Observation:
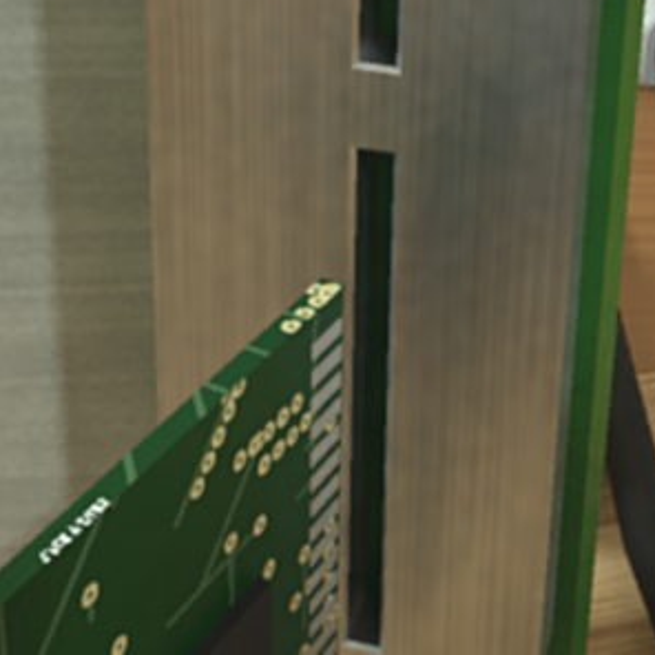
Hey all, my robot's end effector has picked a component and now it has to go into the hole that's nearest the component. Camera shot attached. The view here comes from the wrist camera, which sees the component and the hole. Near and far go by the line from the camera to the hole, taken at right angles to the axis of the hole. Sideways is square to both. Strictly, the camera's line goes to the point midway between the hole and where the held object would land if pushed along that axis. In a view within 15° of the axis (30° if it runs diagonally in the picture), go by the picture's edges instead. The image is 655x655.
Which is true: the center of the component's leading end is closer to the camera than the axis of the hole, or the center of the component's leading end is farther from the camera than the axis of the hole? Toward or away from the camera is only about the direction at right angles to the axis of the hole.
farther
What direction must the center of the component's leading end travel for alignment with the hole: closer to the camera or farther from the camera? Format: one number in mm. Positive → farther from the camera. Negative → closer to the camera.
-4.1
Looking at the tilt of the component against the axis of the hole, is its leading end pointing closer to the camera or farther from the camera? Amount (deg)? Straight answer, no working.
5 degrees closer
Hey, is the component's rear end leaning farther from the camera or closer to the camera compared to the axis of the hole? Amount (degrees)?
5 degrees farther
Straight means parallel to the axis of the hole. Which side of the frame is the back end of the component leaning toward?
Left
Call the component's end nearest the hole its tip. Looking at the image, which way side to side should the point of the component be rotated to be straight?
Left
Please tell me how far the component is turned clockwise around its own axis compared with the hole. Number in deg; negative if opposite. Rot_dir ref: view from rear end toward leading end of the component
0
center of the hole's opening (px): x=367, y=416
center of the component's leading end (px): x=330, y=539
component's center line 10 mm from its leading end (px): x=247, y=636
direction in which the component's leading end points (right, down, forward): [0.45, -0.32, 0.84]
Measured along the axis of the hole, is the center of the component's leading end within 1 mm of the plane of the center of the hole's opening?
no
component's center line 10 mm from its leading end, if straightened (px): x=278, y=645
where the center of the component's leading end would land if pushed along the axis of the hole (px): x=366, y=467
